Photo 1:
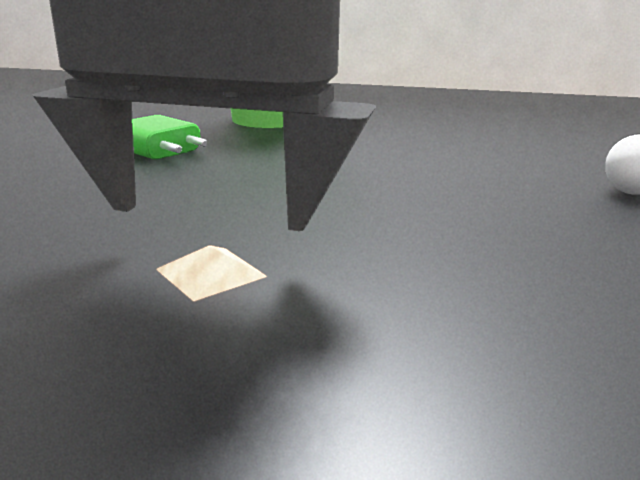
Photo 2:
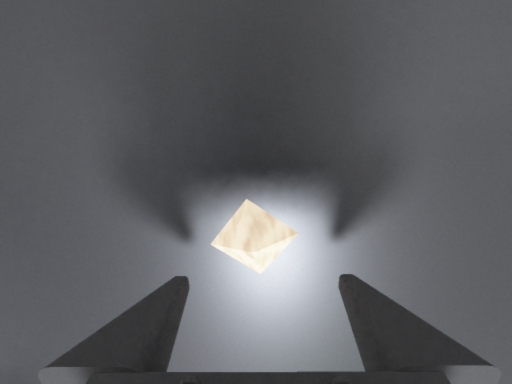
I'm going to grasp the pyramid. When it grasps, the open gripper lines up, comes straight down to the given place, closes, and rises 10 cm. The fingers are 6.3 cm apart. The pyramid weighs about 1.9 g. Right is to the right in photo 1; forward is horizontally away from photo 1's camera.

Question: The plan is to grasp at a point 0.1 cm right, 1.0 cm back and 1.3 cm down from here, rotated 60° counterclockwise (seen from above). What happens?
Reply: It slips out of the fingers as they lift.
